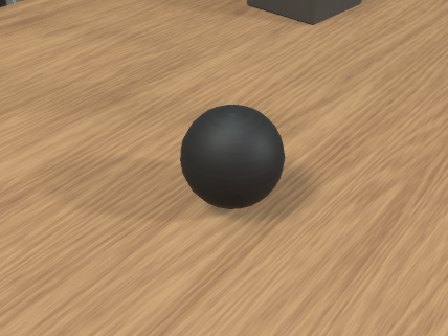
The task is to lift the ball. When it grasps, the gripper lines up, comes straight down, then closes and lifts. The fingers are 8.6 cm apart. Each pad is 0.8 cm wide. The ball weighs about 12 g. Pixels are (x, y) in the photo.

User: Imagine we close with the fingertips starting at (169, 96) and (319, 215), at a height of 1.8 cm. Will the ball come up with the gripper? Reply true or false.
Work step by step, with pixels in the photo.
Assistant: Way in: clear.
The fingers overlap it by 1.6 cm from their tips.
Width at the pads: 3.3 cm
Once gripped, the pads press on it about 10° from head-on.
Weight: about 12 g
Center of mass: (232, 156), 0.3 cm horizontally from the middle of where it's gripped
The pads can hold that.
Answer: true
